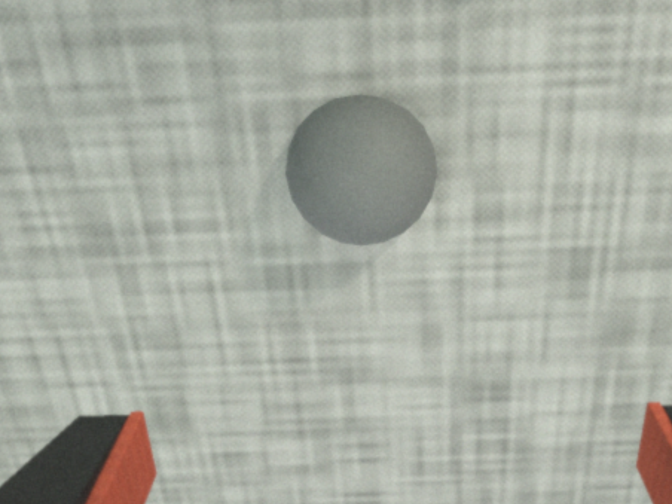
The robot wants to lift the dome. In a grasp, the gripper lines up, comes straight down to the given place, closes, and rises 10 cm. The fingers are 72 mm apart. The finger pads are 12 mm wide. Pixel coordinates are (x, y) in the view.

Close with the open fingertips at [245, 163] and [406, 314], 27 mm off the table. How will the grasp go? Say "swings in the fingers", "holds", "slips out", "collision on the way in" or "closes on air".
closes on air
